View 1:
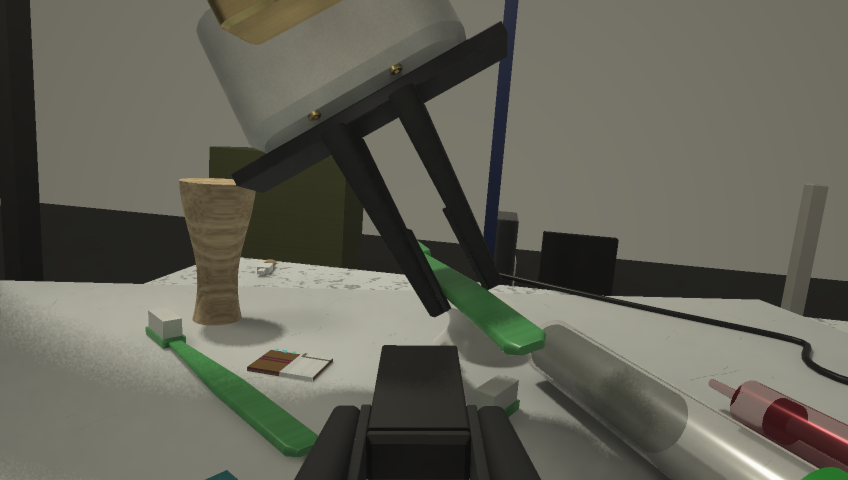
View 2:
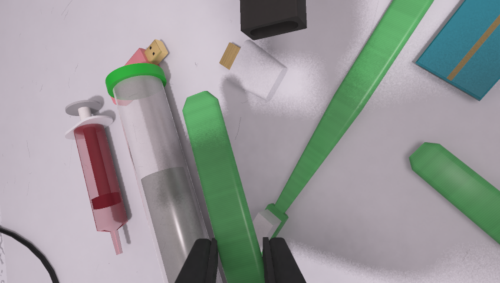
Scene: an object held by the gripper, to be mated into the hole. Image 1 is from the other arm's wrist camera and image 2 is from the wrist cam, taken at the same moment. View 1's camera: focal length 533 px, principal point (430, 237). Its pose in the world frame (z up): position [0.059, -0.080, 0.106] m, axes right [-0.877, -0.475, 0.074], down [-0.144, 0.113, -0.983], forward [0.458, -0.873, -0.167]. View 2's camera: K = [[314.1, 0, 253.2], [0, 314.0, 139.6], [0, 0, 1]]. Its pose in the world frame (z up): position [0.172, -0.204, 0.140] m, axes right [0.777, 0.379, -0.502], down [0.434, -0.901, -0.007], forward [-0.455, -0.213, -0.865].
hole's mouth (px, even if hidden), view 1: (419, 362)
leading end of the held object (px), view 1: (531, 347)
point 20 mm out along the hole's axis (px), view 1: (419, 331)
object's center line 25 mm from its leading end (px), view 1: (496, 318)
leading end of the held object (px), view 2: (197, 94)
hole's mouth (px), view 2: (273, 29)
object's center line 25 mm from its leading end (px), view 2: (215, 161)
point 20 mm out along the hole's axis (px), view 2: (275, 92)
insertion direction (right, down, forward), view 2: [-0.03, -1.00, 0.08]
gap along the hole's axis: 1.60 cm
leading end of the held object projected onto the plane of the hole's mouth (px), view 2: (196, 51)
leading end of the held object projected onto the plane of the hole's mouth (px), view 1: (544, 374)
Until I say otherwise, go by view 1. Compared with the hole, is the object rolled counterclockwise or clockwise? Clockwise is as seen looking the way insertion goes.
clockwise
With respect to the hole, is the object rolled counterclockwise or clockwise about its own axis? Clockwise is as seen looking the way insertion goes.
clockwise
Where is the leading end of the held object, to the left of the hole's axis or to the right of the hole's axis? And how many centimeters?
2.98 cm right
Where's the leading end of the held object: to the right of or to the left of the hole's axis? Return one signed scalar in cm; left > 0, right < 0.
-2.98
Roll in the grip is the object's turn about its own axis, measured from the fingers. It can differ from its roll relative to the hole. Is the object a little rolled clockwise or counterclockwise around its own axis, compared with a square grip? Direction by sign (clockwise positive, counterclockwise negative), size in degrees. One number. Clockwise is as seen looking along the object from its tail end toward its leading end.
-16.9
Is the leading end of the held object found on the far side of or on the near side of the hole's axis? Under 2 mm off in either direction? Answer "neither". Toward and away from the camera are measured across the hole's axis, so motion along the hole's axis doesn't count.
far side
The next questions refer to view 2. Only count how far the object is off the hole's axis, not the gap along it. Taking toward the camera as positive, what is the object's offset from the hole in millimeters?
-18.4 mm
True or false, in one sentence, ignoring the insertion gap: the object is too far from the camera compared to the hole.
True, it is too far from the camera.
